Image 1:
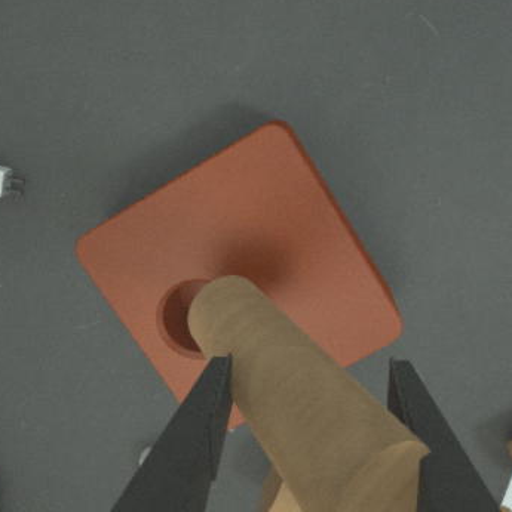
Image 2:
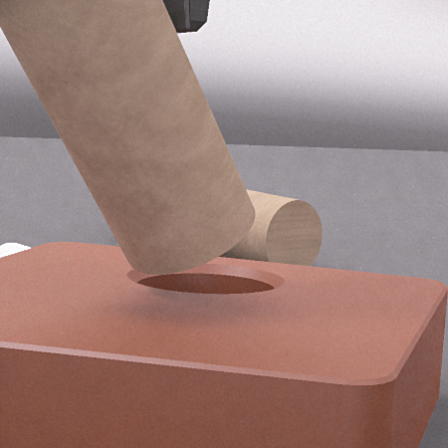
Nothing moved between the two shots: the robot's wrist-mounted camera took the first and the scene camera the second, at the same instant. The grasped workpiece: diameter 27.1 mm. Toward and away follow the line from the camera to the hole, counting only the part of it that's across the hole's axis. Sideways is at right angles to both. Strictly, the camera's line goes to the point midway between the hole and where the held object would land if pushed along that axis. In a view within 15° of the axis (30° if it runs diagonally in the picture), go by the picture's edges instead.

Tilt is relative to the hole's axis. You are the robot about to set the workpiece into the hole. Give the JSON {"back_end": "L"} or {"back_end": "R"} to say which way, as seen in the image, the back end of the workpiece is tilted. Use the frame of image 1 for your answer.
{"back_end": "R"}
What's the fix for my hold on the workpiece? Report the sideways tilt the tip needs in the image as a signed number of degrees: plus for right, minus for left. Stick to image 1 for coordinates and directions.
29°
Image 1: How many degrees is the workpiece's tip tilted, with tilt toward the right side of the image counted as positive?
-29°
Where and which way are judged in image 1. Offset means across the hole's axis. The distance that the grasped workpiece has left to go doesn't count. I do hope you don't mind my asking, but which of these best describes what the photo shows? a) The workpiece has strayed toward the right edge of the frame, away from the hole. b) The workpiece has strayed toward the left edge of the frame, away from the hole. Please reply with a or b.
a
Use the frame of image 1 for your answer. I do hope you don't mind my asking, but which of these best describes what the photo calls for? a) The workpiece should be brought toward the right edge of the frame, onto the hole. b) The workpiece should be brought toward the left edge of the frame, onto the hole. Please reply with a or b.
b
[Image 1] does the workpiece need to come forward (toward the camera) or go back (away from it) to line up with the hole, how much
back, 13.9 mm
